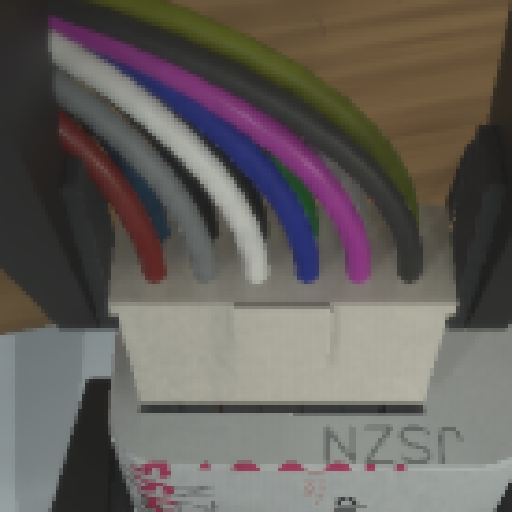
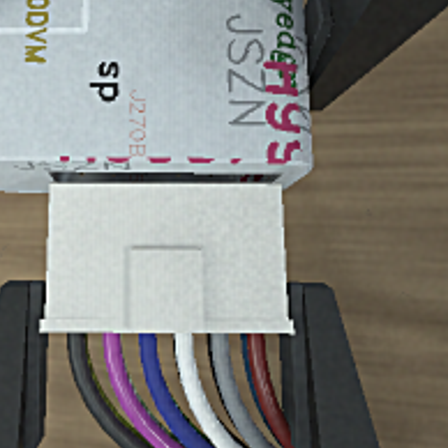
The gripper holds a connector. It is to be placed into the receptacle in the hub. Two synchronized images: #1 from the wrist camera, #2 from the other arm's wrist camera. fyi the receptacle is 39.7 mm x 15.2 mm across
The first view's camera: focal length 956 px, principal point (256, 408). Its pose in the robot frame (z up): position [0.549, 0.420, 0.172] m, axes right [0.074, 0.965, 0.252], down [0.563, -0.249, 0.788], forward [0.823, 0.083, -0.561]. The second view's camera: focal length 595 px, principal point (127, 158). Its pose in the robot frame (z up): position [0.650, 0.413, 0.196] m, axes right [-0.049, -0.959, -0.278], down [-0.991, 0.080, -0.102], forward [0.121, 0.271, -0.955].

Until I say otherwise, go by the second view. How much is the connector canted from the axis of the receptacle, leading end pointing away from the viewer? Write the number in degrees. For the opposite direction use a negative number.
0

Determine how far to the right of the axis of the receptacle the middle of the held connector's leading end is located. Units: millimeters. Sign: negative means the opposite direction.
0.0
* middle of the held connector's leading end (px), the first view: (281, 360)
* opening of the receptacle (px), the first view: (281, 366)
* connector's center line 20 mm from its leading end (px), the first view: (281, 275)
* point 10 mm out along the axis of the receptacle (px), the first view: (282, 328)
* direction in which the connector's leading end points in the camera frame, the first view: [0.02, 0.48, 0.88]
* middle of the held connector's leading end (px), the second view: (163, 189)
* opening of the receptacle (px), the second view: (163, 180)
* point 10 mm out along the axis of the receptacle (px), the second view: (163, 236)
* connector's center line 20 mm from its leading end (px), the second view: (163, 302)
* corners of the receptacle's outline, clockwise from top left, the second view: (47, 171), (283, 173), (264, 188), (58, 186)
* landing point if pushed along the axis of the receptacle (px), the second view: (163, 180)
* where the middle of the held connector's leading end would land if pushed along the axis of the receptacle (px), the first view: (281, 365)
